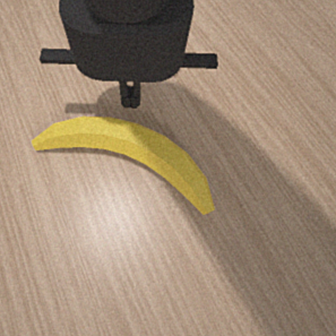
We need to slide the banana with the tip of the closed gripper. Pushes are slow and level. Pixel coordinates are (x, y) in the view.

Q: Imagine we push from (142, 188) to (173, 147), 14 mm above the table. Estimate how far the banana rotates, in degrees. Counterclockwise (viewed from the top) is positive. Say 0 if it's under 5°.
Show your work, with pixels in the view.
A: In the view, it goes mostly up.
The center of mass is at (128, 147).
The push's line passes right of the center of mass.
Pushing up, right of the center of mass, turns it counterclockwise.
Answer: 27
